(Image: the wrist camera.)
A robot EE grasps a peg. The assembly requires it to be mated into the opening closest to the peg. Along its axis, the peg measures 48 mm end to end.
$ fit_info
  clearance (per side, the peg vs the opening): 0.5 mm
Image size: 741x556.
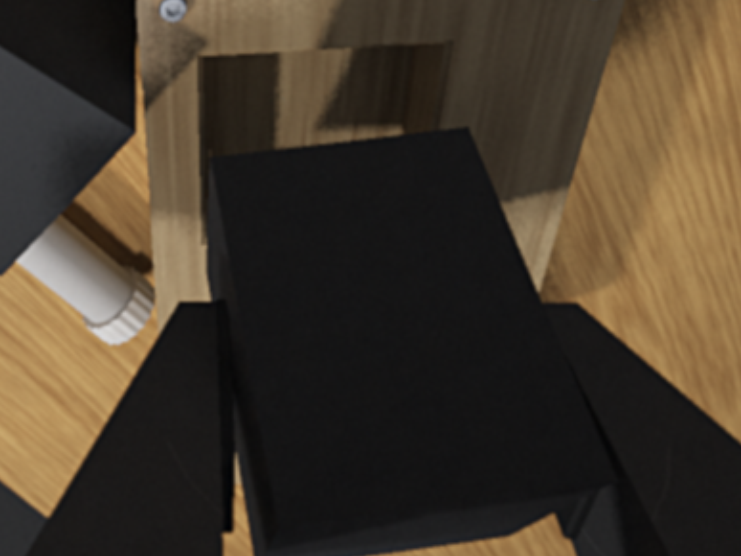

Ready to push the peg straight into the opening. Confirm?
No. Tilt the peg's rear end 21 degrees towards the camera, pivoting on its leading end. Move the peg 1.9 mm right and 2.1 mm towards the camera. Then guide it straight in.
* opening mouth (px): [317, 150]
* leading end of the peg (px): [322, 206]
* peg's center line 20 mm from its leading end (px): [355, 324]
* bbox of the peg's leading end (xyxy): [205, 126, 468, 270]
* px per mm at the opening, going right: 5.9
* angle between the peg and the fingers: 21 degrees
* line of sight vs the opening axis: 38 degrees
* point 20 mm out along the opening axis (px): [343, 229]
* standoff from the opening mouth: 11.4 mm
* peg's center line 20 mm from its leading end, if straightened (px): [350, 298]
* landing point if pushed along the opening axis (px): [309, 163]
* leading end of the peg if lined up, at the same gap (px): [331, 193]
